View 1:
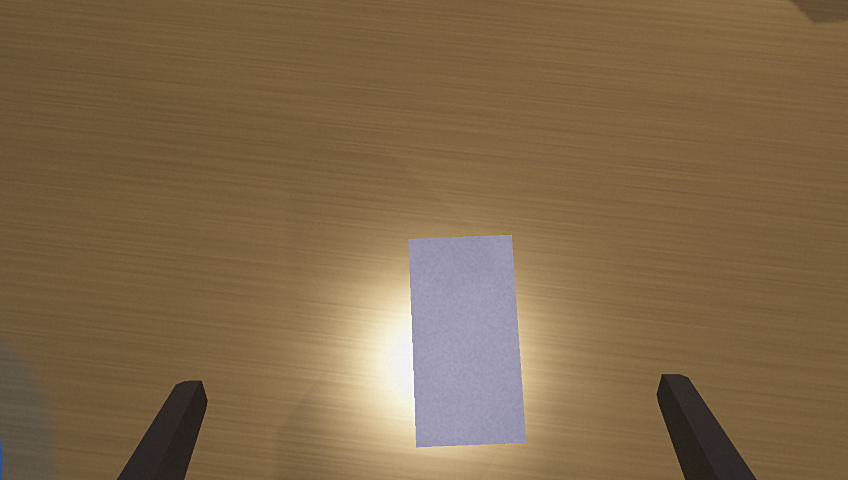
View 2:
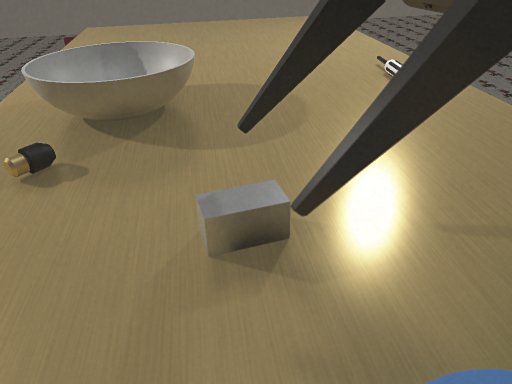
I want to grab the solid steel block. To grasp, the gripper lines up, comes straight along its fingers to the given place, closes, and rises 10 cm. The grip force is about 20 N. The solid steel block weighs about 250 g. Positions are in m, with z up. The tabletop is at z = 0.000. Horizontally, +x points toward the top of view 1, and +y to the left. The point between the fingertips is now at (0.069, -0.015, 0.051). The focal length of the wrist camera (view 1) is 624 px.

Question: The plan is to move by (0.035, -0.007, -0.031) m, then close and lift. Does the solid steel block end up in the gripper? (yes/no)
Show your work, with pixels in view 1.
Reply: Open fingertips: (286, 246) and (634, 240)
Their height above the table: 0.019 m
Way in: clear.
The fingers overlap it by 0.013 m from their tips.
Width at the pads: 0.025 m
Once gripped, the pads press on it head-on.
Weight: about 250 g
Center of mass: (462, 339)
The pads can hold that.
Answer: yes

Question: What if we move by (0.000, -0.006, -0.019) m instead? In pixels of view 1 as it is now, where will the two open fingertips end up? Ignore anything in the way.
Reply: (259, 387) and (654, 382)

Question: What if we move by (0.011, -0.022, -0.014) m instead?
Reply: (328, 336) and (730, 330)
